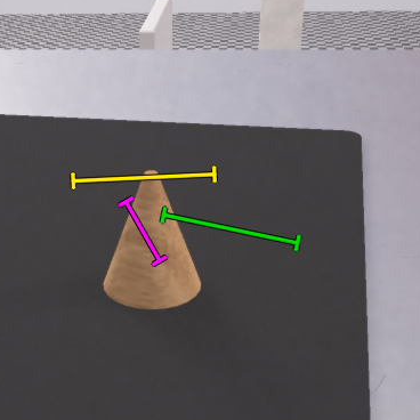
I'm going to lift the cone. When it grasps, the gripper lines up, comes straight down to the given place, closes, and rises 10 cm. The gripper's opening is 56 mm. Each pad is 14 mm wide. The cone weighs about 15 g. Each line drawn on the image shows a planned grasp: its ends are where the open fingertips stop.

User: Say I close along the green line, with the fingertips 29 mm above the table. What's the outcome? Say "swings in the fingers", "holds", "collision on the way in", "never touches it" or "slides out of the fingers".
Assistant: collision on the way in
